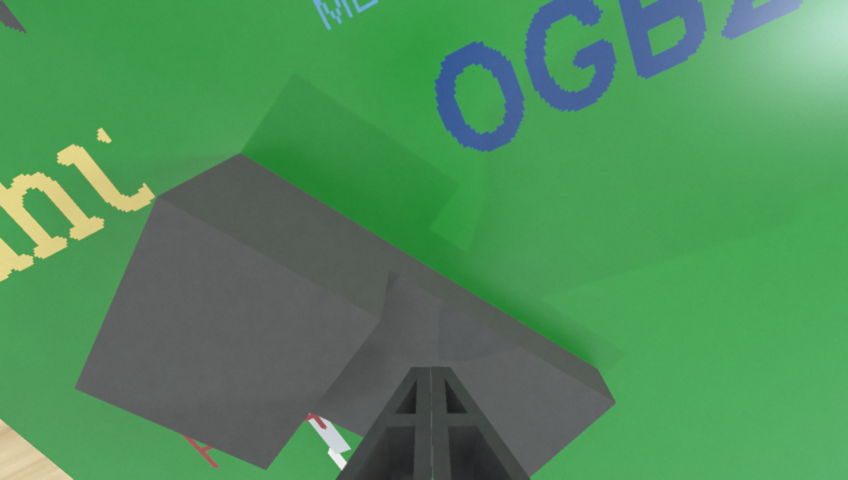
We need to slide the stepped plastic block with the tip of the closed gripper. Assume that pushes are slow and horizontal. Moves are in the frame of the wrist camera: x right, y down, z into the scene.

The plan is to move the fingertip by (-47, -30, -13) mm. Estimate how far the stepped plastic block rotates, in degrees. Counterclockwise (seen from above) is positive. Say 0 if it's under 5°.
25

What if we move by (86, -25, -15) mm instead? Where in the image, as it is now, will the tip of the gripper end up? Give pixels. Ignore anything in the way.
(801, 307)

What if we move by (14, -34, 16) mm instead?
(476, 260)

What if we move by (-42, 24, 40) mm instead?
(314, 417)

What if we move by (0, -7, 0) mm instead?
(431, 363)

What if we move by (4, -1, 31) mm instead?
(441, 355)
